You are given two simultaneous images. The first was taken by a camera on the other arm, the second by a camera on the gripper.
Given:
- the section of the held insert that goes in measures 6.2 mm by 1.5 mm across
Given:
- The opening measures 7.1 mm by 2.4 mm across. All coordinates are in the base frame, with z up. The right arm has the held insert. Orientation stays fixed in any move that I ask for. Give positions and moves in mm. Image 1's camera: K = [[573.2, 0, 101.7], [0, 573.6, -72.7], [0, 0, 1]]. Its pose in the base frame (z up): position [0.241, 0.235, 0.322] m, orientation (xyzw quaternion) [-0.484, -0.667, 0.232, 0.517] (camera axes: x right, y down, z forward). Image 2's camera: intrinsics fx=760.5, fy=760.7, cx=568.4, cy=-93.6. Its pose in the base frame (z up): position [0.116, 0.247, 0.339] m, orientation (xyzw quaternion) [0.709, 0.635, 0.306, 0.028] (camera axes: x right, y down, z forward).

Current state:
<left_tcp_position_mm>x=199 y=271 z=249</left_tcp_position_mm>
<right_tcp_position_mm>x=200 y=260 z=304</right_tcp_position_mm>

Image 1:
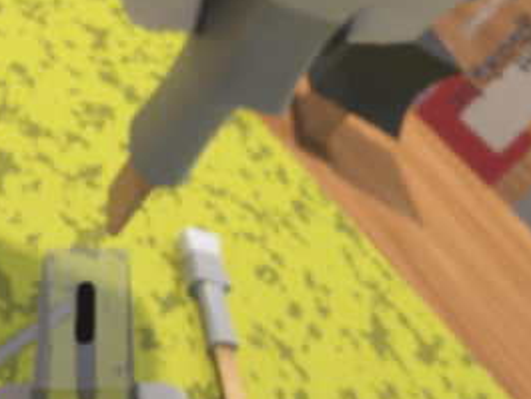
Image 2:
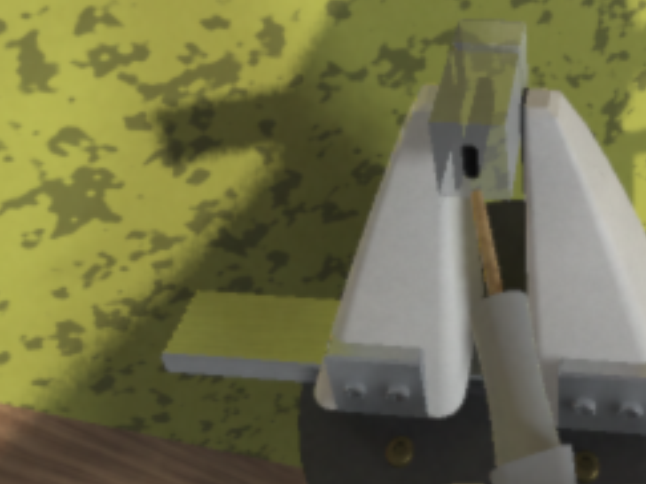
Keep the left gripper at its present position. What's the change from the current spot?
x=0 y=0 z=0
